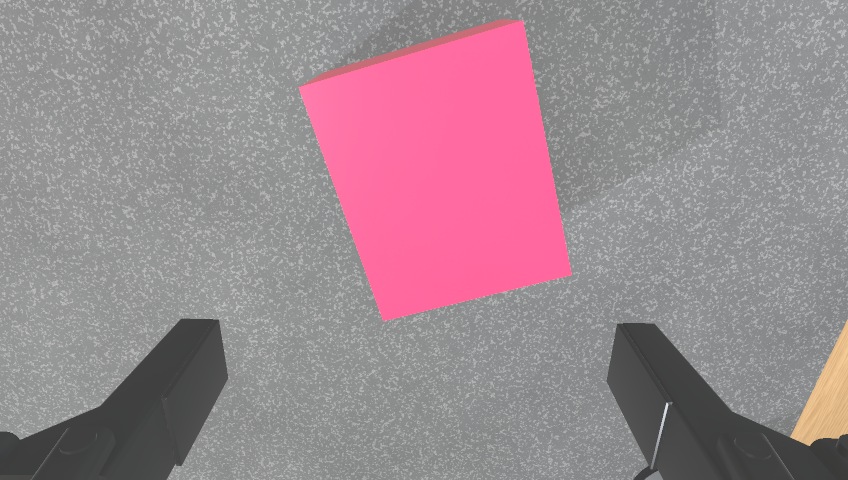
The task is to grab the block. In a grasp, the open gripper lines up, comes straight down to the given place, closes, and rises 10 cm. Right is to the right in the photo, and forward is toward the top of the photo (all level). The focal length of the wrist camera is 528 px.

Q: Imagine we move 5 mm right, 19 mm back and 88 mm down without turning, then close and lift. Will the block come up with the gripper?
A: No.

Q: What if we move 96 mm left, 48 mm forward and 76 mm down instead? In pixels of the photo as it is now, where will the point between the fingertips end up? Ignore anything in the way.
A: [109, 79]

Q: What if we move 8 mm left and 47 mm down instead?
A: [393, 257]

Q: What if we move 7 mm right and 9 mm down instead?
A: [450, 328]
